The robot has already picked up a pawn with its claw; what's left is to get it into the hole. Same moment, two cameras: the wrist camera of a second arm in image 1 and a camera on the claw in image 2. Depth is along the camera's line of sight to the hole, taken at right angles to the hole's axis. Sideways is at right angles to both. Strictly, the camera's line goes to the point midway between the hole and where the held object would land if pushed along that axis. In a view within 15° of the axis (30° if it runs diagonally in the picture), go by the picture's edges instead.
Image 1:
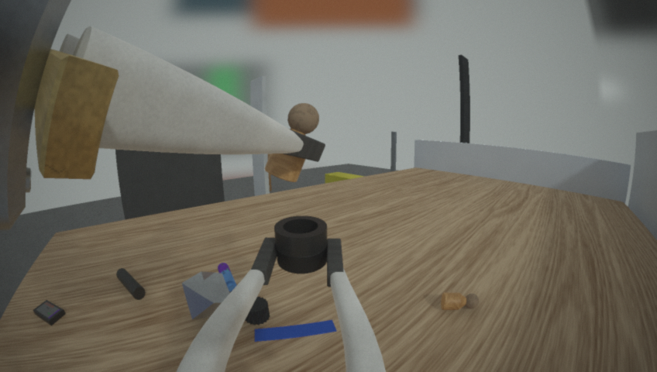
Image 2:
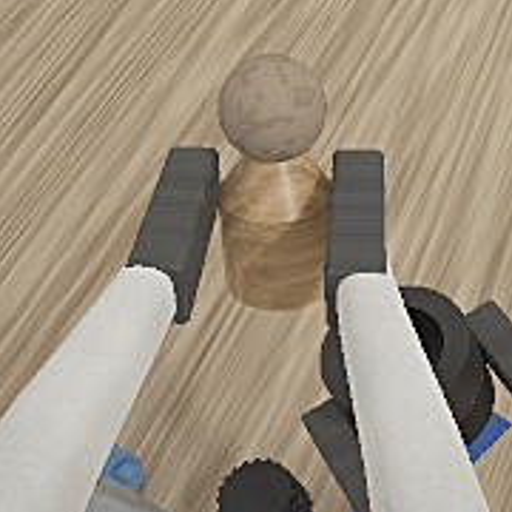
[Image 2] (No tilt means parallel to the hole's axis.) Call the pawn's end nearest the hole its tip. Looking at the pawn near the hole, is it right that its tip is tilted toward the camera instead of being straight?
Yes
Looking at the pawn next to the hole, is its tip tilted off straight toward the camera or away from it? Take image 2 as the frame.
Its tip is tilted off toward the camera.
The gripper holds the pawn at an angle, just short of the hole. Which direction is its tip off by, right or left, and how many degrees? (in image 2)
Left, 22.6 degrees
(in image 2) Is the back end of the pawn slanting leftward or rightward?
It slants rightward.
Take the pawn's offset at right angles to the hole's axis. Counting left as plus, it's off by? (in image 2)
11 mm
